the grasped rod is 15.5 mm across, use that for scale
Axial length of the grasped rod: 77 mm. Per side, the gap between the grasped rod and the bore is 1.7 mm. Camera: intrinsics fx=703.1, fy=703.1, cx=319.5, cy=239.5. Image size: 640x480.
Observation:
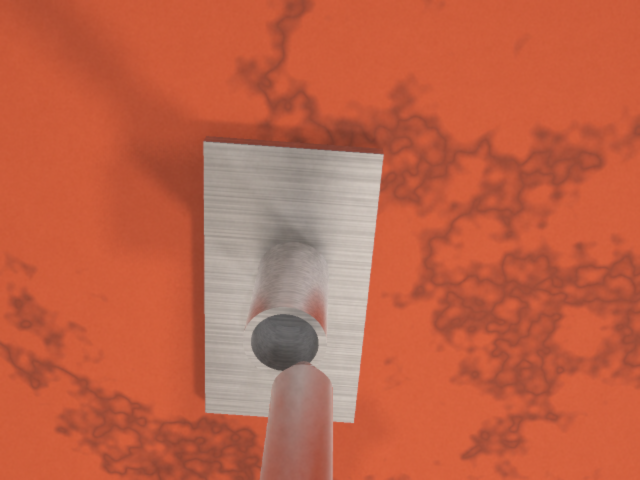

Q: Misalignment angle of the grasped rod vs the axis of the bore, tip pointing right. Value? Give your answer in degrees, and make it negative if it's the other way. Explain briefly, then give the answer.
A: Tip at (304, 368)
30 mm back along its center line: (298, 448)
If it were straight, that would be at (297, 448)
The difference has a component of 0.5 px right
At about 4.43 px/mm, that's 0.5 / 4.43 = 0.1 mm
Its back end leans asin(0.1 / 30) = 0° that way
Final answer: 0
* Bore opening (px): (284, 343)
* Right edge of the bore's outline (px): (318, 346)
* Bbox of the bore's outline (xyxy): [251, 314, 318, 371]
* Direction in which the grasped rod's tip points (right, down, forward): [0.02, -0.43, 0.90]
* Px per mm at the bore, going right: 3.6
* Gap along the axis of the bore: 10.1 mm
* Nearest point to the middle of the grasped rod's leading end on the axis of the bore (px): (282, 364)
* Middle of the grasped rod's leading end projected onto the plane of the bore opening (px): (305, 347)
